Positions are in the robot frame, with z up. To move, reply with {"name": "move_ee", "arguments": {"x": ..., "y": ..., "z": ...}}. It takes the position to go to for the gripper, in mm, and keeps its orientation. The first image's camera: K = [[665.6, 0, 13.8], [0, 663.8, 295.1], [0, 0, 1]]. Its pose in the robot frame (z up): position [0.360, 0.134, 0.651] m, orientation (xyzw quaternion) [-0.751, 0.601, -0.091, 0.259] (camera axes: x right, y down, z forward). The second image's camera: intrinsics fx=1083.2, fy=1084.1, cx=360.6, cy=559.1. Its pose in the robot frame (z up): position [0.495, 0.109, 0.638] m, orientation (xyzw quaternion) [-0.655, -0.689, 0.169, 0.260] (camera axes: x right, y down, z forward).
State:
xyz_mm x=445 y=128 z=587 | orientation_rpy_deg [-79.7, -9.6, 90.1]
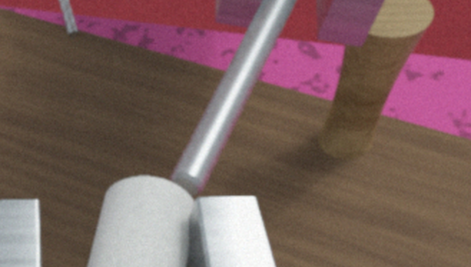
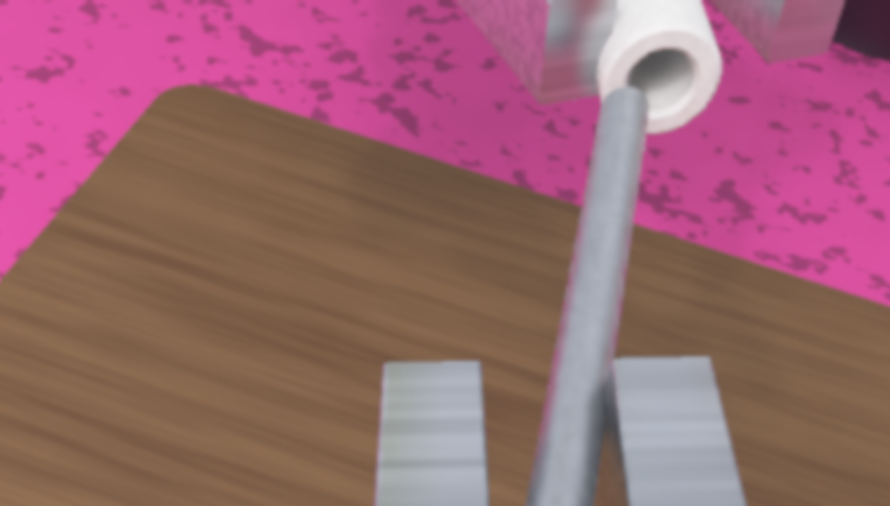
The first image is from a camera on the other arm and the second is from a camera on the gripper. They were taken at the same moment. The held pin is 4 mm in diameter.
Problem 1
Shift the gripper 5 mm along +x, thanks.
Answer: {"name": "move_ee", "arguments": {"x": 450, "y": 128, "z": 587}}
